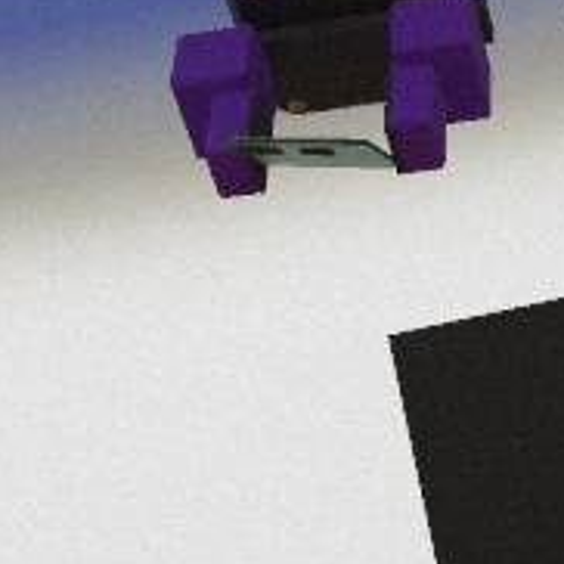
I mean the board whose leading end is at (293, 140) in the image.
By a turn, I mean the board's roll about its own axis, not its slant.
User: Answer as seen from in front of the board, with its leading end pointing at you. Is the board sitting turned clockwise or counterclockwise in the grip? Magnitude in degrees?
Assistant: 9 degrees clockwise
